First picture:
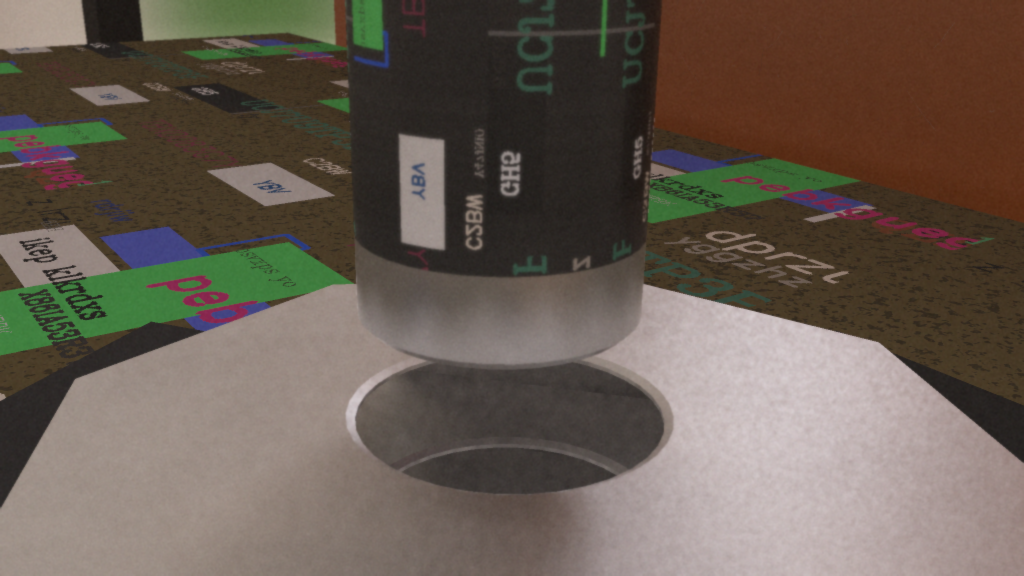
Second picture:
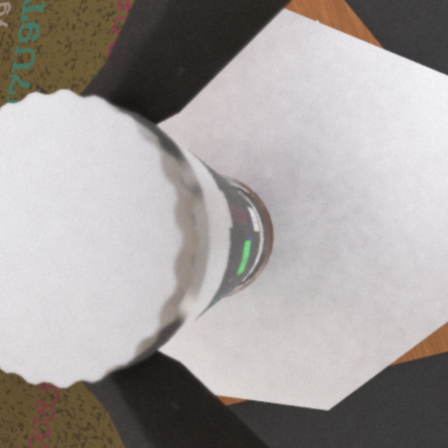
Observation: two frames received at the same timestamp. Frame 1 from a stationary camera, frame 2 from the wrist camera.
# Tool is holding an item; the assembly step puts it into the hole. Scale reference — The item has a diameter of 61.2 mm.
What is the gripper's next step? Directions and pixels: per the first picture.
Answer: It's lined up and straight, so push it straight in.
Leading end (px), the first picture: (499, 314)
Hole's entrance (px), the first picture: (510, 408)
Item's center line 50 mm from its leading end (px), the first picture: (502, 82)
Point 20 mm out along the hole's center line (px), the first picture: (511, 327)
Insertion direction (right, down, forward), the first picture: [-0.01, 0.93, 0.36]
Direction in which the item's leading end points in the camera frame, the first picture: [-0.02, 0.93, 0.36]
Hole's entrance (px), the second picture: (199, 236)
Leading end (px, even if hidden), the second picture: (196, 237)
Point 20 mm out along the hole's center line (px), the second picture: (191, 236)
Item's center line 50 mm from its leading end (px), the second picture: (168, 237)
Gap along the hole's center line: 23.9 mm
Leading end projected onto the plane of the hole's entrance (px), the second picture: (205, 237)
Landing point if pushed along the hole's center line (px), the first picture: (498, 413)
